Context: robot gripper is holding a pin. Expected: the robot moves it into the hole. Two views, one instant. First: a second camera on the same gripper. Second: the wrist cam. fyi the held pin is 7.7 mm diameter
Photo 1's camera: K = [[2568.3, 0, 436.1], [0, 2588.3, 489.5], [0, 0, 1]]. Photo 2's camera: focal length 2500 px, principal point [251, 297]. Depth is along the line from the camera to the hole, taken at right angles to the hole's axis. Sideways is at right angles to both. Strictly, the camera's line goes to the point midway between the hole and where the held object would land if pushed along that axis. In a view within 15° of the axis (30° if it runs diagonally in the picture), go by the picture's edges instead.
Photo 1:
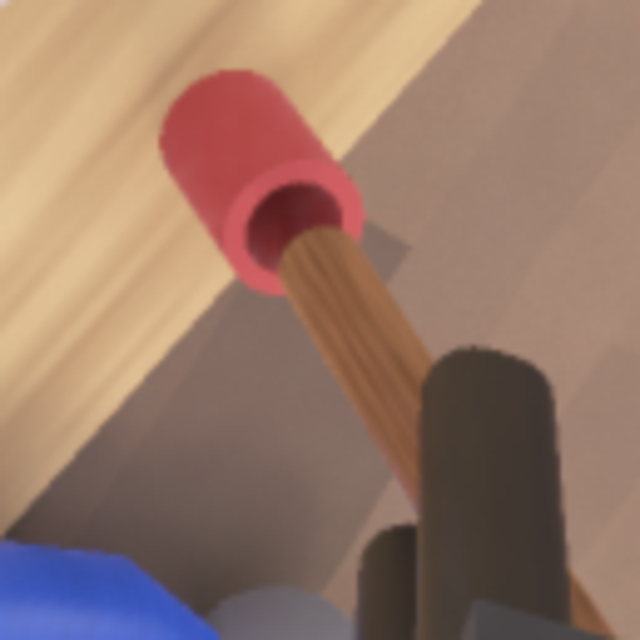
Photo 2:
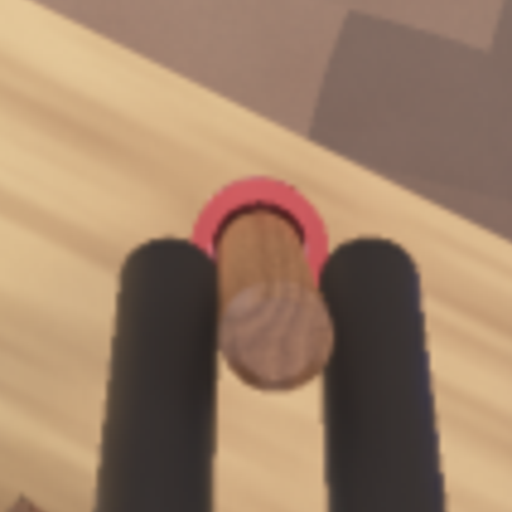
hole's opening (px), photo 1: [294, 228]
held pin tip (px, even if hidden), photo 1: [316, 259]
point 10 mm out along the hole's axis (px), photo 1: [332, 283]
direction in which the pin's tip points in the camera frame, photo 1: [-0.34, -0.55, 0.76]
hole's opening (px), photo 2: [259, 250]
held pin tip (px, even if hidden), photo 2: [259, 252]
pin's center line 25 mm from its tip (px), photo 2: [264, 278]
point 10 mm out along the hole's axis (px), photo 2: [260, 255]
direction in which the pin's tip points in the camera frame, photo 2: [-0.01, -0.10, 0.99]
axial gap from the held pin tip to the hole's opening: 0.6 cm
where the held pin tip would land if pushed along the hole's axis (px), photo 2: [259, 250]
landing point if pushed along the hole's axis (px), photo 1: [294, 228]
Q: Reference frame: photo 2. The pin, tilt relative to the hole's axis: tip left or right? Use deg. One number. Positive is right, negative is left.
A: -1
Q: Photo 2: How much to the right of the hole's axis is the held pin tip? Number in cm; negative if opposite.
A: 0.0
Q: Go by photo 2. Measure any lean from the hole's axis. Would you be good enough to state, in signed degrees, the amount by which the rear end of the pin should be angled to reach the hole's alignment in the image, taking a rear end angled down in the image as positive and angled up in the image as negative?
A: -2°
